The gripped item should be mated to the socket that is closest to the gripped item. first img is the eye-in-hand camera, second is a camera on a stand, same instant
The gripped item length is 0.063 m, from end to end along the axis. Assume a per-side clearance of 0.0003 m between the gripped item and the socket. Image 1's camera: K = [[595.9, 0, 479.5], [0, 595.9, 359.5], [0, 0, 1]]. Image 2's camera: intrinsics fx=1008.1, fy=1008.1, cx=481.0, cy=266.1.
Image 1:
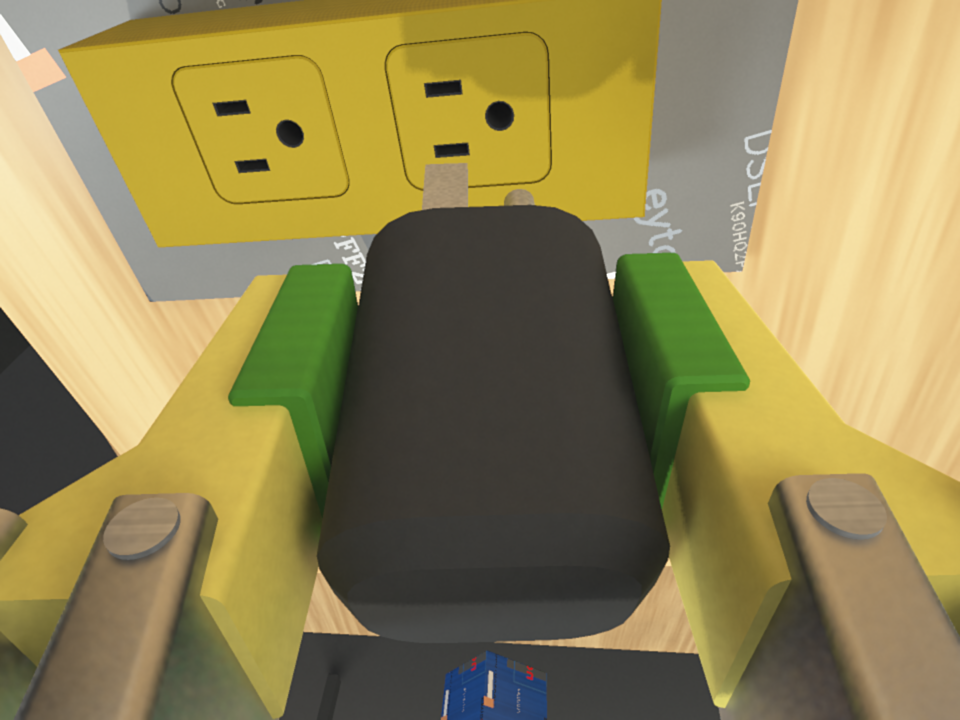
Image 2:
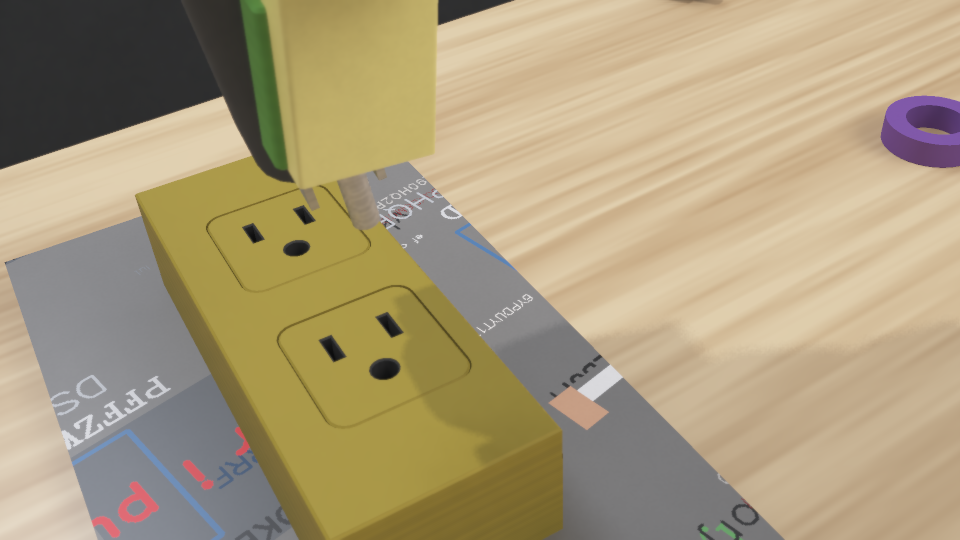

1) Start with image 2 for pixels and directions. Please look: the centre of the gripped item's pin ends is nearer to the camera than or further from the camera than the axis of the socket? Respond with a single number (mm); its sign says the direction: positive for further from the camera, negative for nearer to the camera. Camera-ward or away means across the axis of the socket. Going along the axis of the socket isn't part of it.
-5
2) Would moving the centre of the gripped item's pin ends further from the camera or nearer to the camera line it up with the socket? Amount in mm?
further, 5 mm
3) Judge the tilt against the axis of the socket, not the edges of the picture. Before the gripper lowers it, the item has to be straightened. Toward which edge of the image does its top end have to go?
Right
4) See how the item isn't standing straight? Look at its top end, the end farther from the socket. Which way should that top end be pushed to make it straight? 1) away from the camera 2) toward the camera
1
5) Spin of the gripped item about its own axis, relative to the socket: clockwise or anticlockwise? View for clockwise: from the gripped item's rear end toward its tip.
clockwise
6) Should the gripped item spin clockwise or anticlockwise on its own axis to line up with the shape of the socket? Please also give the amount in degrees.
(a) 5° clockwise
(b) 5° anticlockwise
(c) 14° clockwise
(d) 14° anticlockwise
b
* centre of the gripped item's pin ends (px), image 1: [481, 201]
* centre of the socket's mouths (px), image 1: [471, 118]
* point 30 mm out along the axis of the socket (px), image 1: [458, 177]
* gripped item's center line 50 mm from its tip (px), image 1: [490, 481]
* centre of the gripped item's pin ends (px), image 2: [354, 202]
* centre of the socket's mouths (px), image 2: [372, 351]
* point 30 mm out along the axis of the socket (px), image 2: [352, 230]
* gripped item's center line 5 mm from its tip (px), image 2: [346, 180]
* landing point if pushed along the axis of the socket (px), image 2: [380, 365]
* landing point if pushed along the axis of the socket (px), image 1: [494, 118]
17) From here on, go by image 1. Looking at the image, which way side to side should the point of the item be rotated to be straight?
Right
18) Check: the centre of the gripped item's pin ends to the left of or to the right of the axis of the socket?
right
